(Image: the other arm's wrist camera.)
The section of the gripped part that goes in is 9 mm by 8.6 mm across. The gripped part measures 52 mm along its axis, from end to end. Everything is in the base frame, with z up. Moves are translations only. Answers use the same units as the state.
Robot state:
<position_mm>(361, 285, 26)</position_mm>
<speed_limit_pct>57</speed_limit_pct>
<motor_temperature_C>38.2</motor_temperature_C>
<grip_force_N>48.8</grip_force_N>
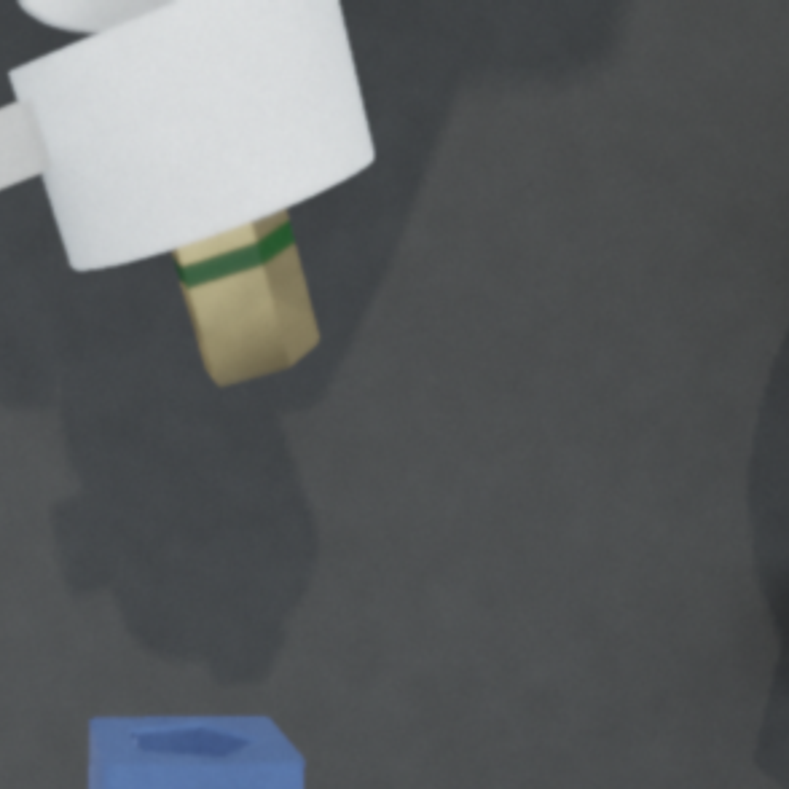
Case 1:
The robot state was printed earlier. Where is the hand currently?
(361, 285, 26)
